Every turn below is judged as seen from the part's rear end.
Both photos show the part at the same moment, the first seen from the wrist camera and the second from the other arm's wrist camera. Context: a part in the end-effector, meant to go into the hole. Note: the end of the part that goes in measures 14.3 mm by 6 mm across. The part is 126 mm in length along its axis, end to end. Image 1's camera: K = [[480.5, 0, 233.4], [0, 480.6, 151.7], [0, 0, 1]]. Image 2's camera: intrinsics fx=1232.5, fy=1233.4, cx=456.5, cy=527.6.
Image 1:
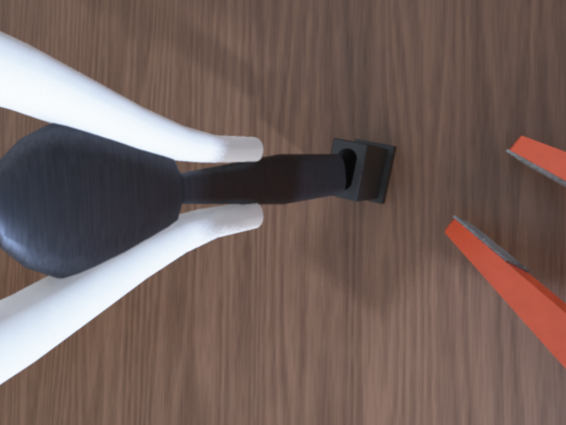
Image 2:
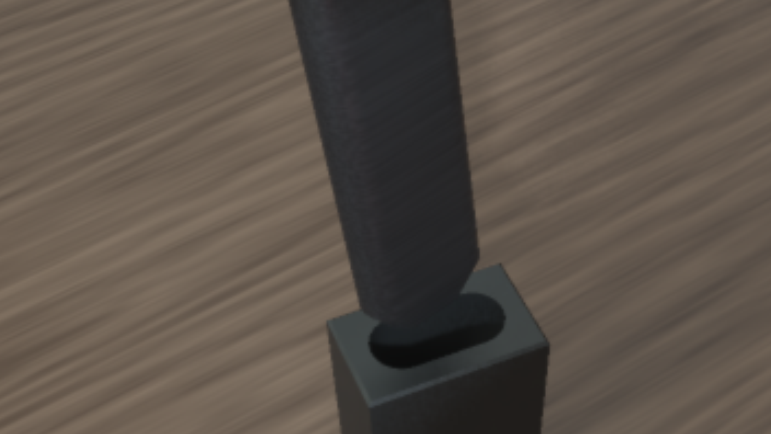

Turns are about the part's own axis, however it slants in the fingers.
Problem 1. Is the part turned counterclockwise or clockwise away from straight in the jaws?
Counterclockwise
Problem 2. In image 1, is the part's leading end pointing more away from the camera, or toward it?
Away
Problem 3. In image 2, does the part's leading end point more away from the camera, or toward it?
Away
